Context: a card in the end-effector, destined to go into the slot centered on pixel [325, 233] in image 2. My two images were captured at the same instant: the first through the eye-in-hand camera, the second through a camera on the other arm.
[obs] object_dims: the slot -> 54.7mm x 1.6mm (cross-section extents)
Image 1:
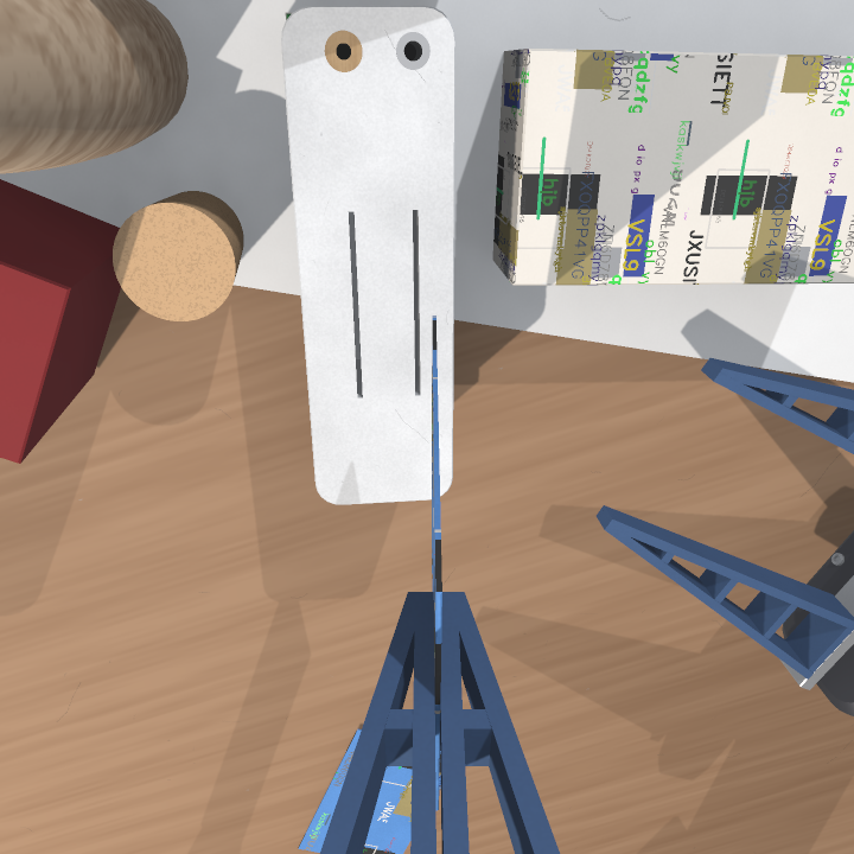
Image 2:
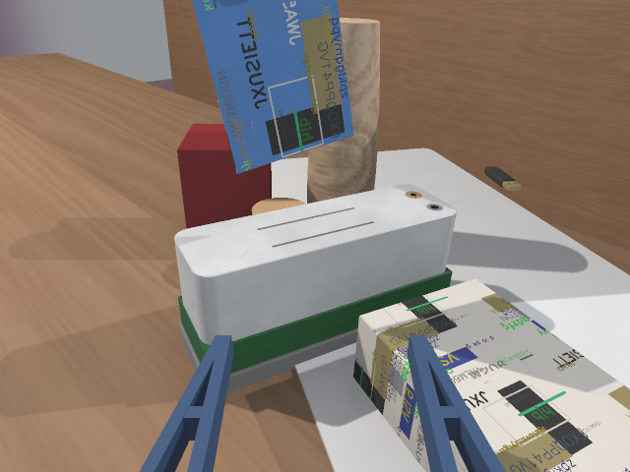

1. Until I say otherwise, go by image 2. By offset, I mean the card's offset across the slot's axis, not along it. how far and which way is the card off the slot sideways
13.2 mm left
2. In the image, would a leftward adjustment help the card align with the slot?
No
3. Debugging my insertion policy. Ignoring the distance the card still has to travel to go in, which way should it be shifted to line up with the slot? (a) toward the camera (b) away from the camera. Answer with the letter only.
b
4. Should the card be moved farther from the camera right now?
Yes
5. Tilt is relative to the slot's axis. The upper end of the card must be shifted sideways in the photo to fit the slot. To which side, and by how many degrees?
Right, 11°
